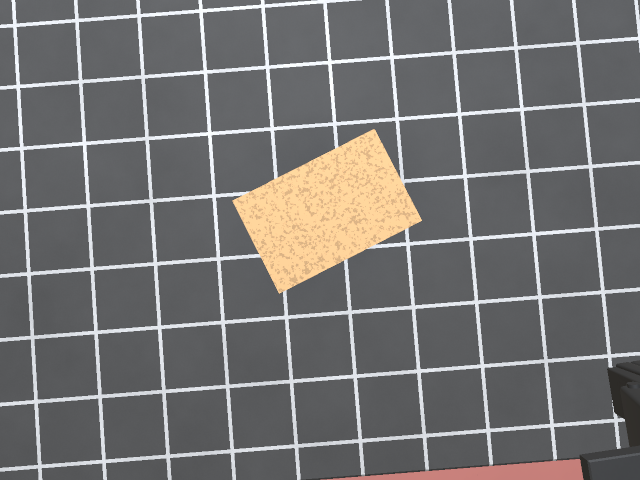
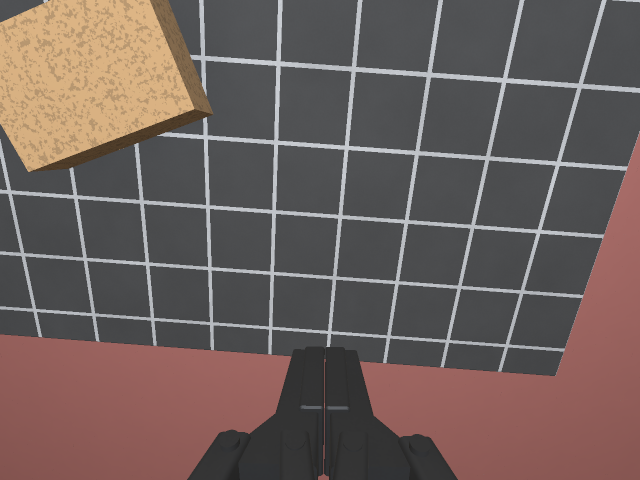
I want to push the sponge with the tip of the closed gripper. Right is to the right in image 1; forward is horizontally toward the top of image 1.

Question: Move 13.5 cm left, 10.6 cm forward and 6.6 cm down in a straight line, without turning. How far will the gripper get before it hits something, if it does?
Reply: All the way
